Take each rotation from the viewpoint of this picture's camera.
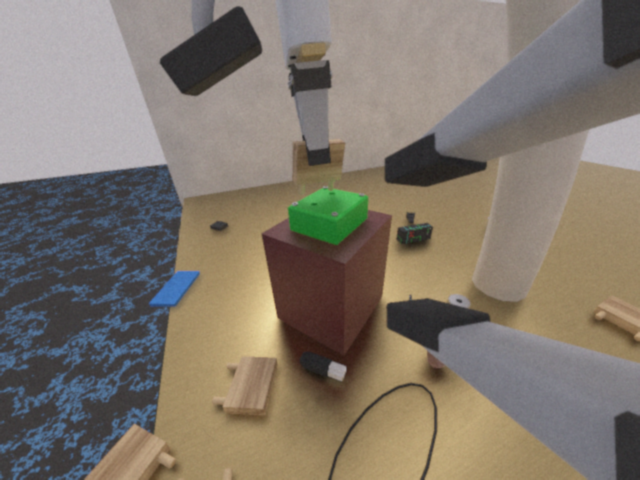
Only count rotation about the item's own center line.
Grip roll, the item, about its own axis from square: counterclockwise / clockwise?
Counterclockwise
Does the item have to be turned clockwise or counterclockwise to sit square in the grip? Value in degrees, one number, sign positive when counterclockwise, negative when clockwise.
-18
